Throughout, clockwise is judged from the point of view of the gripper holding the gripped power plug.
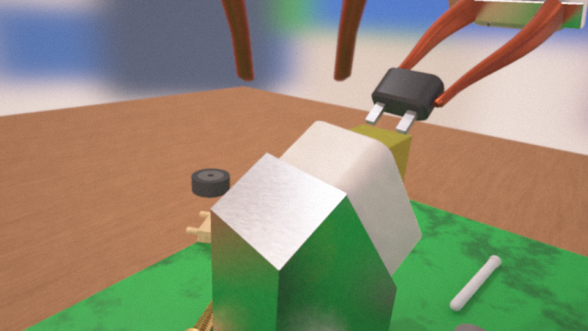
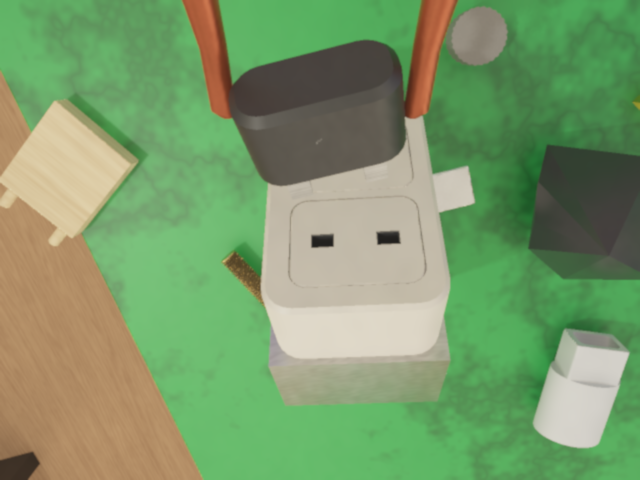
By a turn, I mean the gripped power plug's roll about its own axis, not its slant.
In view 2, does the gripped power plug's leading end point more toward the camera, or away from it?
Away

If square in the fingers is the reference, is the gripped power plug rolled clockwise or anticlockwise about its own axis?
Anticlockwise

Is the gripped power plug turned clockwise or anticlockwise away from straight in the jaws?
Anticlockwise
